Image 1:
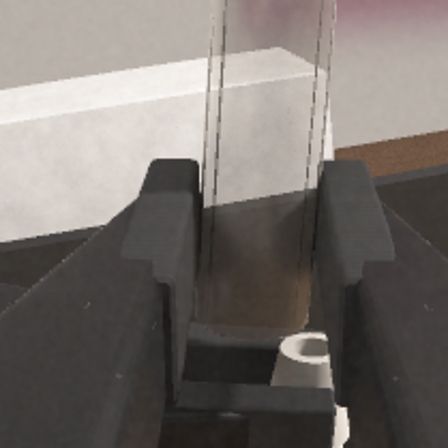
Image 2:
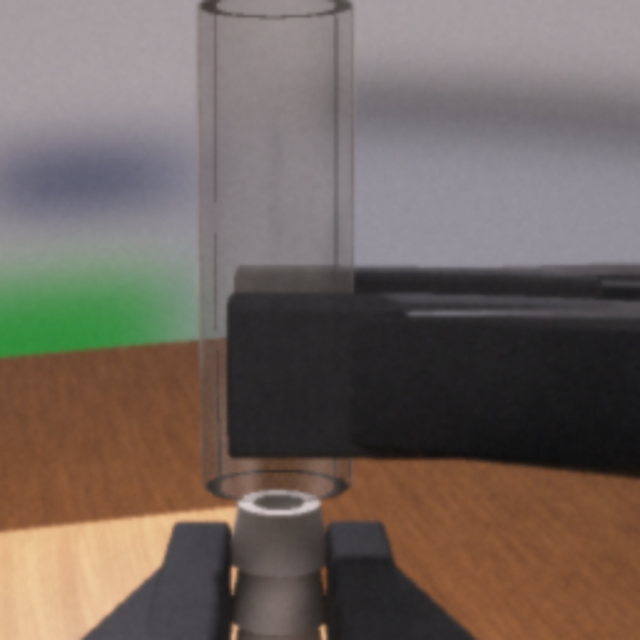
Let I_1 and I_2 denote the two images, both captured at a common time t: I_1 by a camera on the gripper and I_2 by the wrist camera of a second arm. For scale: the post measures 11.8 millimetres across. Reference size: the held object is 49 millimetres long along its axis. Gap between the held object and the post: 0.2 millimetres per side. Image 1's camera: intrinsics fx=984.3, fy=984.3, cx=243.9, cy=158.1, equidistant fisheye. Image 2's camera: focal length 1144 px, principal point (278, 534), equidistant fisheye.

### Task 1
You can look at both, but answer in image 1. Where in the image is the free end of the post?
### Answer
(313, 347)
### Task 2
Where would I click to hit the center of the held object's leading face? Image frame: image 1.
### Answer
(251, 316)
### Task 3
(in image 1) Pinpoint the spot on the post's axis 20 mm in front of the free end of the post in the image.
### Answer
(319, 211)
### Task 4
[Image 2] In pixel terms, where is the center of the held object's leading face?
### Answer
(276, 485)
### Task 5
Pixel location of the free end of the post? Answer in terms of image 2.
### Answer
(279, 502)
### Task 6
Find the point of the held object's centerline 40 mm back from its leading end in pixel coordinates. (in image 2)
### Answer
(275, 93)
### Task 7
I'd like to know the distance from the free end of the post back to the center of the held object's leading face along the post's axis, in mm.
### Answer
5 mm
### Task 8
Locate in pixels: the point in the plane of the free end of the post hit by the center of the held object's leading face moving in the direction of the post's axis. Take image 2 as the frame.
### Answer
(276, 527)
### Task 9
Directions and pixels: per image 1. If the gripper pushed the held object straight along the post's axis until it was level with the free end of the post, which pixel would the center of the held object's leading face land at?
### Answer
(250, 345)
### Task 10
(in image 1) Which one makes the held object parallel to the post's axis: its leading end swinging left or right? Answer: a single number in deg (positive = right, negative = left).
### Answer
3
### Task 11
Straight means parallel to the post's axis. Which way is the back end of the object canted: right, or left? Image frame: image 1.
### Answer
It's canted right.
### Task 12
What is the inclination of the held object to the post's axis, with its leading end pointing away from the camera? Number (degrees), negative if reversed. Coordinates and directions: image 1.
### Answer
0
